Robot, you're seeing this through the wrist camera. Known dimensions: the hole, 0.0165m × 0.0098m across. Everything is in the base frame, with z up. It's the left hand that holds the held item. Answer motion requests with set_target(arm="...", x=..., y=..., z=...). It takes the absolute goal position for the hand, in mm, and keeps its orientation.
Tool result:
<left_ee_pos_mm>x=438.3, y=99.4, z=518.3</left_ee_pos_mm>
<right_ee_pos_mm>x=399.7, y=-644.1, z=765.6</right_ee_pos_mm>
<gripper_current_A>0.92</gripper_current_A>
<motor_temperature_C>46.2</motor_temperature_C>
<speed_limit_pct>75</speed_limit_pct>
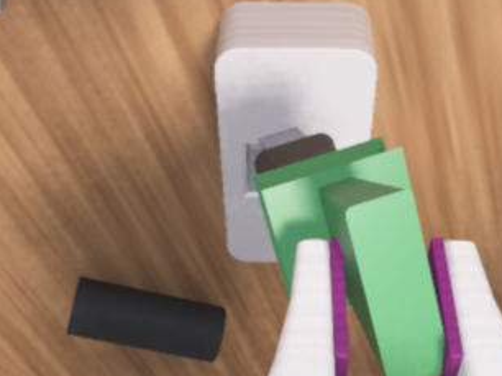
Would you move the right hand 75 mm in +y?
set_target(arm="right", x=399.7, y=-569.1, z=765.6)
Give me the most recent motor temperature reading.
46.2 C
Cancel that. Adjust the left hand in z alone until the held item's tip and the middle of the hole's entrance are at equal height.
set_target(arm="left", x=438.3, y=99.4, z=500.7)
